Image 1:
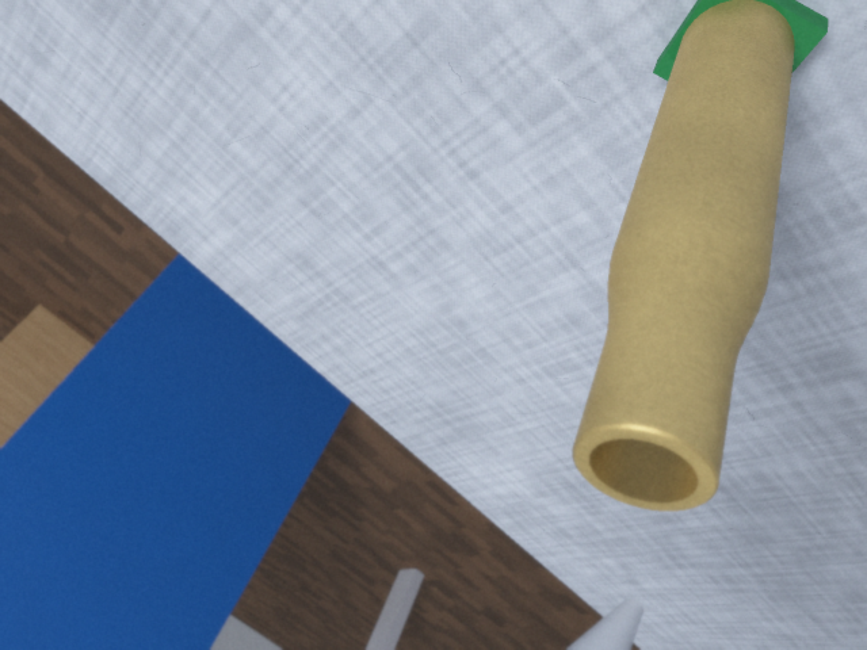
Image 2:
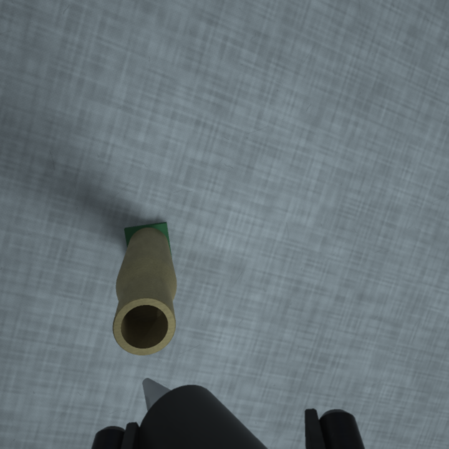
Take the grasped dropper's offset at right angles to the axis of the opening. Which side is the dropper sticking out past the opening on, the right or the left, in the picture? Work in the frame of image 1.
right
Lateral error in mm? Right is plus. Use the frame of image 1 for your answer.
2.5 mm
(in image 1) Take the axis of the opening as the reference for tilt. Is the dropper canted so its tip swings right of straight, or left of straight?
Right
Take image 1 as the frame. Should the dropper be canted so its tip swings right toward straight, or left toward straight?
Left
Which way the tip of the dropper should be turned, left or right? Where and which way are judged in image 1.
It should be turned to the left.
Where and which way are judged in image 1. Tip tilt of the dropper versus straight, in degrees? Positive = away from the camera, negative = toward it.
+8°
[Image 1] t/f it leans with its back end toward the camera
true
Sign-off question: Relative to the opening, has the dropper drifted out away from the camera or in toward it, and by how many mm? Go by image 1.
In toward the camera, 5.3 mm
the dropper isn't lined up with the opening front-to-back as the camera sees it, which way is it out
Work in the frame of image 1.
forward, toward the camera
